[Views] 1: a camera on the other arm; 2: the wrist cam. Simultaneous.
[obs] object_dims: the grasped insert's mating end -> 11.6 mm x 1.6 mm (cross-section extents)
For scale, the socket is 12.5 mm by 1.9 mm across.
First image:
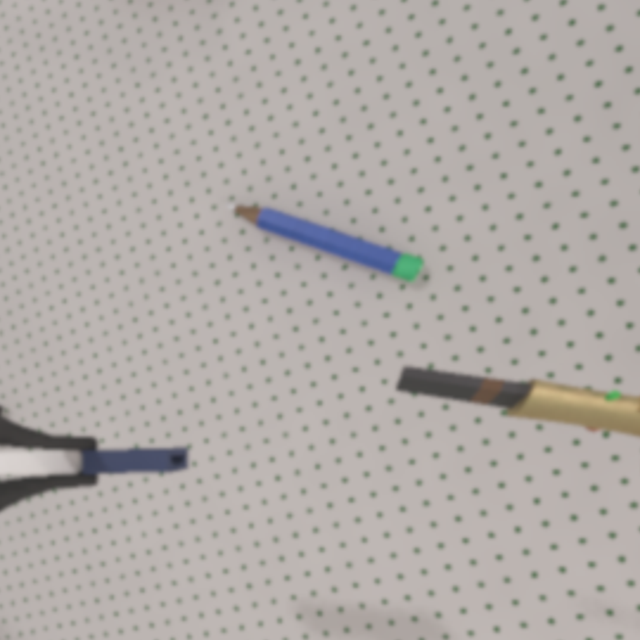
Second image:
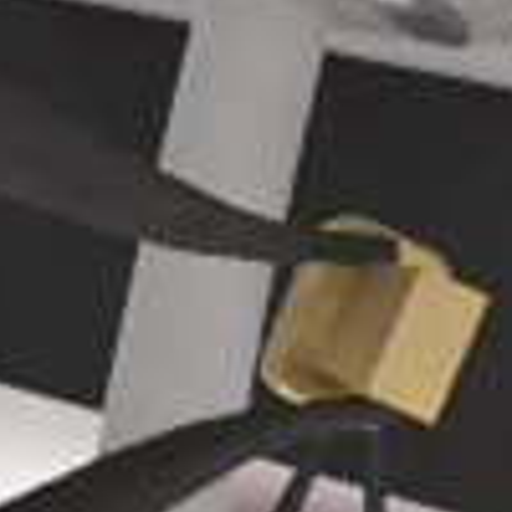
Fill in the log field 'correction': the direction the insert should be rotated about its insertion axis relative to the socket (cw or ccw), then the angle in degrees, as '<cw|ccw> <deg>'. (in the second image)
ccw 14.6

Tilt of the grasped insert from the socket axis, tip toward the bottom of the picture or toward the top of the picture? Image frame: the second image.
Up

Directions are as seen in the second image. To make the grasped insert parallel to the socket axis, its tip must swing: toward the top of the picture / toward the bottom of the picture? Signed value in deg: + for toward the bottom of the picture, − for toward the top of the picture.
4.1

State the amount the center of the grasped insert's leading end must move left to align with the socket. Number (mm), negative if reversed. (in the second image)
-15

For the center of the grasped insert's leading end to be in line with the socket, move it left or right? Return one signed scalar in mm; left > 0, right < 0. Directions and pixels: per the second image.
-15
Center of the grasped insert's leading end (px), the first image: (398, 379)
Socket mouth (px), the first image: (178, 459)
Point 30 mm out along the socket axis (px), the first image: (311, 457)
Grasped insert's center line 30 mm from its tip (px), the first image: (583, 408)
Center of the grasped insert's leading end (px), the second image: (285, 299)
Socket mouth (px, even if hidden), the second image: (375, 307)
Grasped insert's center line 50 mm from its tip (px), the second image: (354, 321)
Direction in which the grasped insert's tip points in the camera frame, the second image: [-0.32, -0.06, 0.95]
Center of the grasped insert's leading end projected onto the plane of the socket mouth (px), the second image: (301, 302)
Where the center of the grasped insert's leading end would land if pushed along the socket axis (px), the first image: (174, 394)
